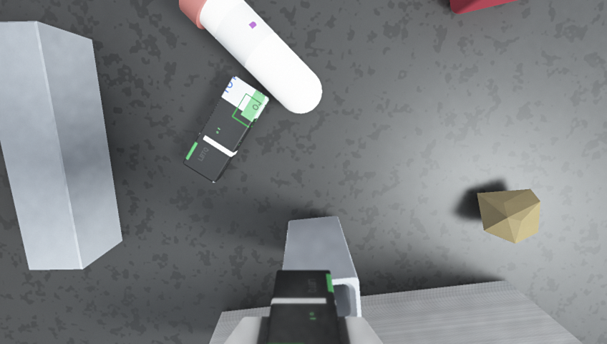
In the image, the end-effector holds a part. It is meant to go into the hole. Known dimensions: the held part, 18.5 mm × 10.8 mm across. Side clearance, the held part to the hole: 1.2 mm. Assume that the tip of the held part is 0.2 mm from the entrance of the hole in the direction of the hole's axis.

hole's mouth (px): (321, 306)
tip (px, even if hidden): (303, 282)
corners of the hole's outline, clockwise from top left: (289, 292), (349, 286), (352, 319), (294, 325)
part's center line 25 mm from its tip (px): (303, 337)
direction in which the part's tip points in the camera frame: [0.00, -0.20, 0.98]
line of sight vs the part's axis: 32.4°
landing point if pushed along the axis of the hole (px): (303, 282)
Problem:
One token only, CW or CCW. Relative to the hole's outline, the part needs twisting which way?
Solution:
CCW
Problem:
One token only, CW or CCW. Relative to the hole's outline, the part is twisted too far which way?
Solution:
CW
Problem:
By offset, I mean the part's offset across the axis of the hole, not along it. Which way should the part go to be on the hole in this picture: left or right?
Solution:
right
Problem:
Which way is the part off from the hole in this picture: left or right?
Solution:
left
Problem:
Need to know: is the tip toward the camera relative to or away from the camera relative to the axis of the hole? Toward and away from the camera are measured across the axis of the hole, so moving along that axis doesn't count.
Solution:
toward
